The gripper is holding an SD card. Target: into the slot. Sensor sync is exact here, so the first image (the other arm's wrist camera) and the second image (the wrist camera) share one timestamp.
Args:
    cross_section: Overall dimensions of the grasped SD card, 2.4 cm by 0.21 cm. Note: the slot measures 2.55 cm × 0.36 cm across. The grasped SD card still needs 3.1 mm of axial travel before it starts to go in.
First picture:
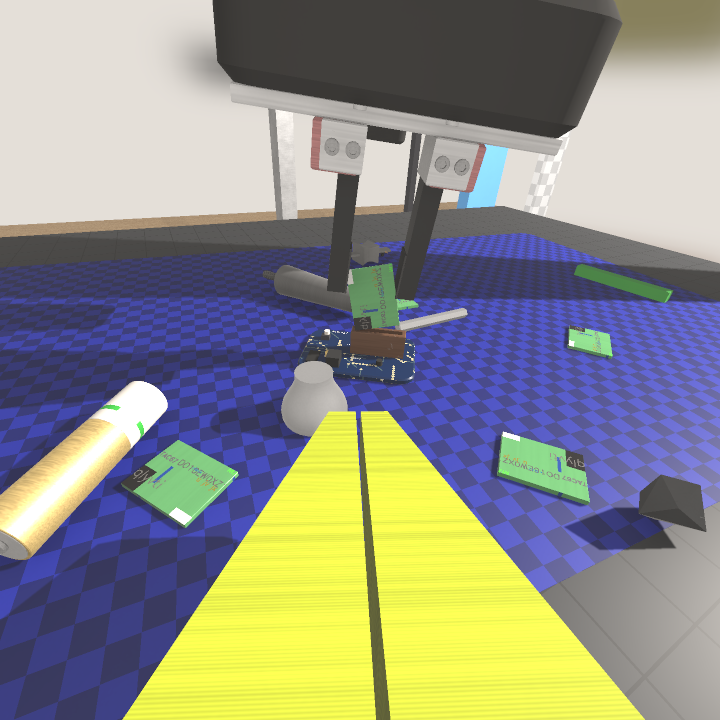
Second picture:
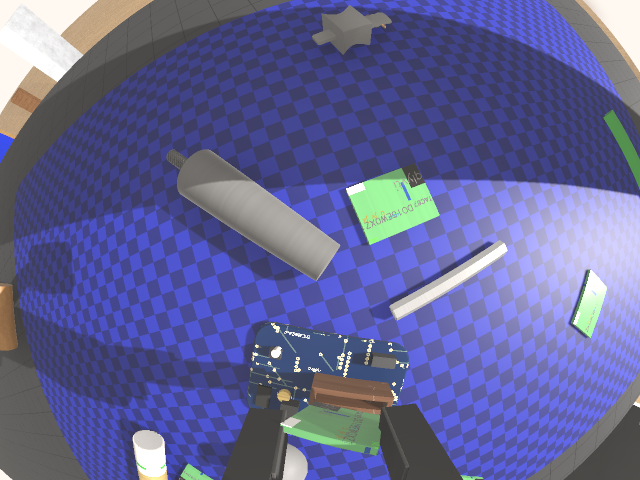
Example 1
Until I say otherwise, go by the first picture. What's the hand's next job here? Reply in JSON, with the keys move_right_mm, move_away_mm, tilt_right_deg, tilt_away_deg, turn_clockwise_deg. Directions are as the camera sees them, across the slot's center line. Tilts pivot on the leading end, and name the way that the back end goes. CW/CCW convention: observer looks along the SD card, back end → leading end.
{"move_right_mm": 0.9, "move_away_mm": 2.0, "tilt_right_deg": 13, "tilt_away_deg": -16, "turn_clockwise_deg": 1}

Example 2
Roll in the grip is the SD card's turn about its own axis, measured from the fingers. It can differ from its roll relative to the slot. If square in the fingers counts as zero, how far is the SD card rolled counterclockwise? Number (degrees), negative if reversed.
-12

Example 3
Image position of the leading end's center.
[377, 327]

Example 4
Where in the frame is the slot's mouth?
[378, 330]

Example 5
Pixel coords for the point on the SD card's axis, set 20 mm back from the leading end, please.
[372, 290]

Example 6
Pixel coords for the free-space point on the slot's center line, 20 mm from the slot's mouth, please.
[381, 296]

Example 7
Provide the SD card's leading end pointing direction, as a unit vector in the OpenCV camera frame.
[0.15, 0.95, 0.28]

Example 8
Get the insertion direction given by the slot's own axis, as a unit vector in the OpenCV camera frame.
[-0.05, 0.83, 0.55]

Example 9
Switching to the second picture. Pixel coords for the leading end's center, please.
[347, 411]

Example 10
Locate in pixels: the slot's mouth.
[351, 402]

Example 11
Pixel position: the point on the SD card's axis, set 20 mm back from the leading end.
[336, 427]

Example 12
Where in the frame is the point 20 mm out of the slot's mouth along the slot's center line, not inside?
[353, 434]

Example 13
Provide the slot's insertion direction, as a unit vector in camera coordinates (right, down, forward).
[0.09, 0.09, 0.99]

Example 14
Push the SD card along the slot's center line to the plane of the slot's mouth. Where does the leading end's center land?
[347, 407]

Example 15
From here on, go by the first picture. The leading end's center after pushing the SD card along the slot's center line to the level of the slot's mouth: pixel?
[376, 332]

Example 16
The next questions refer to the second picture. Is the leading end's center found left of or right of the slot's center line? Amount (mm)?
1.4 mm left

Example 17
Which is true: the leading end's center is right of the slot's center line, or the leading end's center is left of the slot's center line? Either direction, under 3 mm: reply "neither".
neither

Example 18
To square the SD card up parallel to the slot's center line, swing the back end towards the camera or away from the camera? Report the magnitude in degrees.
18 deg away

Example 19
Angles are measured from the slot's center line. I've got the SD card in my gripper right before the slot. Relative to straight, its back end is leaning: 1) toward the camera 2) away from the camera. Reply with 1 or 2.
1
